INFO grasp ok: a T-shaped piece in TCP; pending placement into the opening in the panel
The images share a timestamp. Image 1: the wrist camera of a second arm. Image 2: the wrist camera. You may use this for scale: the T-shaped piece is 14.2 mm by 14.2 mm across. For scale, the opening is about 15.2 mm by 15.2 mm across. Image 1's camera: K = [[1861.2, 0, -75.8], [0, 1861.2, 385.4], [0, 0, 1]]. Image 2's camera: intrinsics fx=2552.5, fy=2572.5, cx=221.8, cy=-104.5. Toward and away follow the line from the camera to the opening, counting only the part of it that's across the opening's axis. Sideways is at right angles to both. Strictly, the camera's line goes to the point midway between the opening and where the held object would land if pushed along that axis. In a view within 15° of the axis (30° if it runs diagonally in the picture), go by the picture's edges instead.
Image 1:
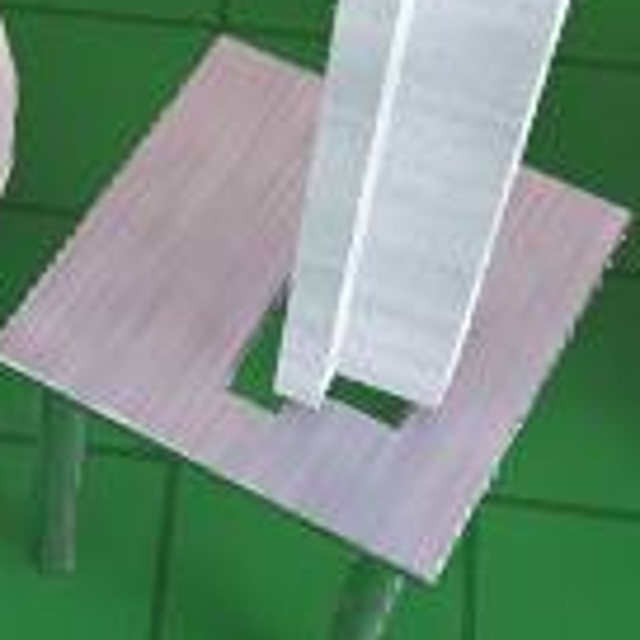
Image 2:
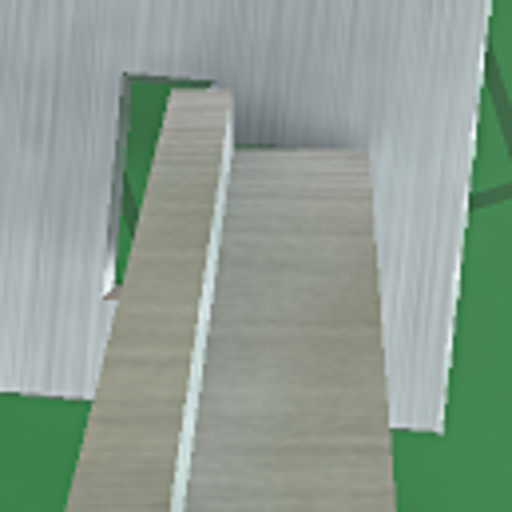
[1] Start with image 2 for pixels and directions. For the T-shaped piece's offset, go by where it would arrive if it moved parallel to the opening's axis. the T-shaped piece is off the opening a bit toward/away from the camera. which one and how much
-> toward, 0.8 mm

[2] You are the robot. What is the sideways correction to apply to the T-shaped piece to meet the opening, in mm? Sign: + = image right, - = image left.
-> -3.1 mm

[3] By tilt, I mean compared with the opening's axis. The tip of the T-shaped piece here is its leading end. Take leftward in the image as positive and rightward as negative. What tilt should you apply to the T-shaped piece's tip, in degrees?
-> 2°

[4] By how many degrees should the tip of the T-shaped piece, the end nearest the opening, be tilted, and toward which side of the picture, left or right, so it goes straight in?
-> 2° to the left

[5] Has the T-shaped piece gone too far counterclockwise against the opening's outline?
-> Yes

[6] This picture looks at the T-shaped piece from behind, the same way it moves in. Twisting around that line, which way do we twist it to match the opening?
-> Clockwise.

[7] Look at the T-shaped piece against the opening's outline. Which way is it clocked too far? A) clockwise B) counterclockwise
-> B
